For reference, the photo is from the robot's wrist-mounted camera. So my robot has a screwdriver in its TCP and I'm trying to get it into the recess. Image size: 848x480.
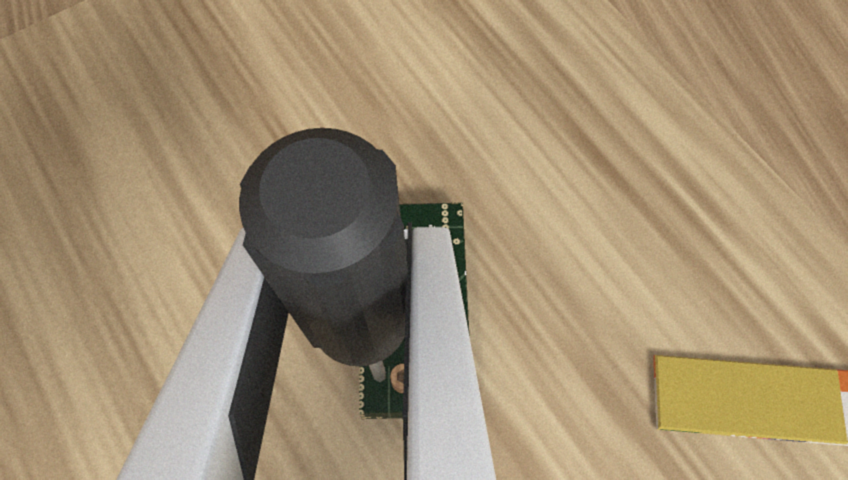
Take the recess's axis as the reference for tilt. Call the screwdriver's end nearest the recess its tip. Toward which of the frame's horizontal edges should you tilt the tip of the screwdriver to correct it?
Toward the bottom edge
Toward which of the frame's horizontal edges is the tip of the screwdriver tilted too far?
Toward the top edge
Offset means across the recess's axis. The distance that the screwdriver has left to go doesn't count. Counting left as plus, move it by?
-6.0 mm
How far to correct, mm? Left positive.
-6.0 mm
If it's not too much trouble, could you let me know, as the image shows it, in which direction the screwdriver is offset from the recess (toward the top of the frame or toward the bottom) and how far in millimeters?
Toward the bottom of the frame, 0.9 mm
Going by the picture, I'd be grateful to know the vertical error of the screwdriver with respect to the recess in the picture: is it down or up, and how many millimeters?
Down, 0.9 mm
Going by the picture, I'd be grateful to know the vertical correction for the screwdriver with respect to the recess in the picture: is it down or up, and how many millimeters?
Up, 0.9 mm
